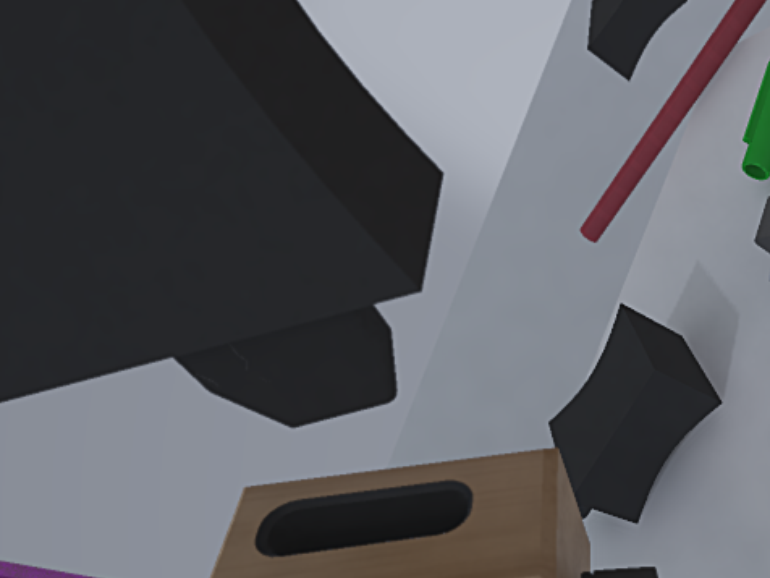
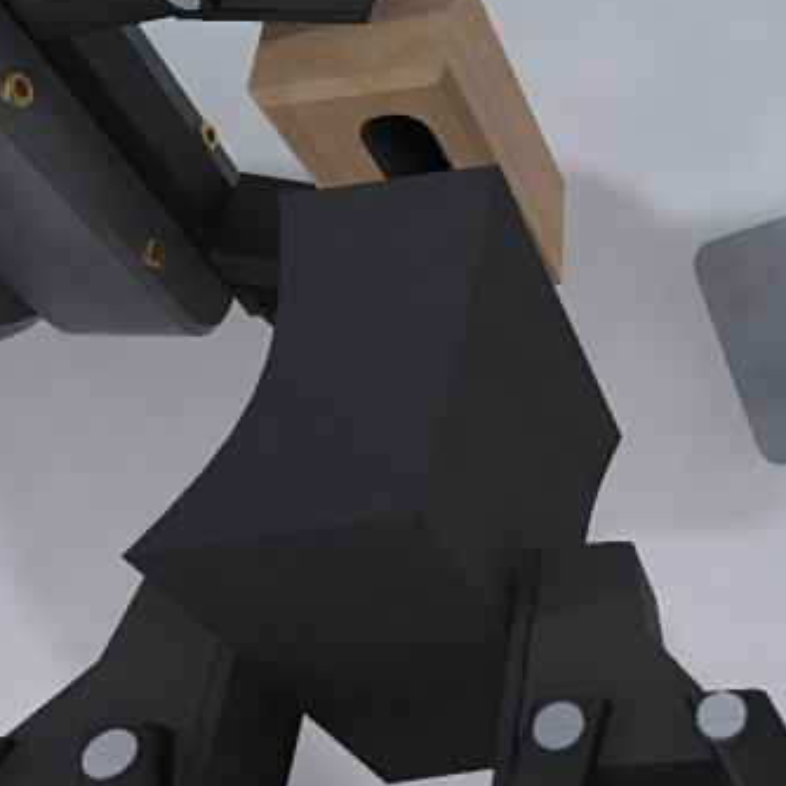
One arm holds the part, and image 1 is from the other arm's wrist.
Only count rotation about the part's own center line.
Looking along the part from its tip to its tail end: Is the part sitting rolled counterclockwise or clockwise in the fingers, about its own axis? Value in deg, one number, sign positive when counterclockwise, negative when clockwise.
-6
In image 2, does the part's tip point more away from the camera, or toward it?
Away
